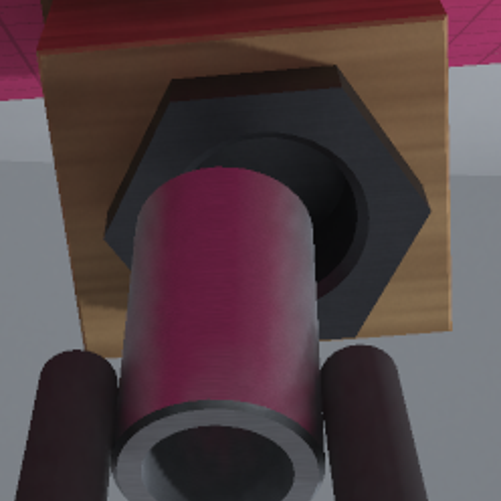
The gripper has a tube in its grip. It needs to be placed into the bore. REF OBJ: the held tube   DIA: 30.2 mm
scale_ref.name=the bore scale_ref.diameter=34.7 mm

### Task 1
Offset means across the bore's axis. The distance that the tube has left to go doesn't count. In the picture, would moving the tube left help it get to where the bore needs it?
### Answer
No
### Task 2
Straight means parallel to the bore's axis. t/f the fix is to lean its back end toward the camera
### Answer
true
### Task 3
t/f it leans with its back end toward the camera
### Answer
false
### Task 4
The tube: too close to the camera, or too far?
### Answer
Too close
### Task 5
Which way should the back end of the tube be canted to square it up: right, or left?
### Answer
It should be canted right.
